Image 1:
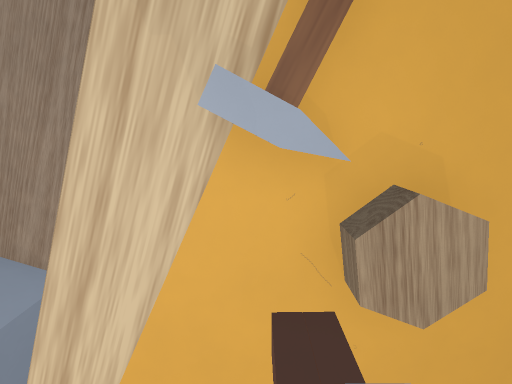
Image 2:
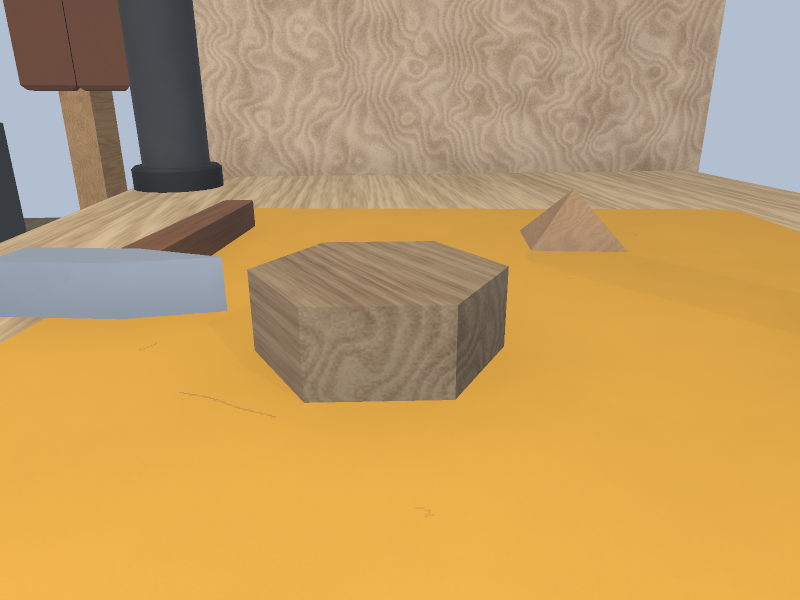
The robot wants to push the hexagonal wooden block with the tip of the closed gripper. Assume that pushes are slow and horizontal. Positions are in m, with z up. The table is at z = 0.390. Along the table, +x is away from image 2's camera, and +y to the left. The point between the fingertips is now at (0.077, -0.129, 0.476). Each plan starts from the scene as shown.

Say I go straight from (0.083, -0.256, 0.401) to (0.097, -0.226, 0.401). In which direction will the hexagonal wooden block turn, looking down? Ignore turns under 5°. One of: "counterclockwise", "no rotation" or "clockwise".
no rotation

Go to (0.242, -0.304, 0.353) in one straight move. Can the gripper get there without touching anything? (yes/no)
no

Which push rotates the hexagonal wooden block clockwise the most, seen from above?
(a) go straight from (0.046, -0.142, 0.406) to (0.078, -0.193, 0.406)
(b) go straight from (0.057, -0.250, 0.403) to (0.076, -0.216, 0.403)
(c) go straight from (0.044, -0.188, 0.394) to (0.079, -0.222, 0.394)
(b)
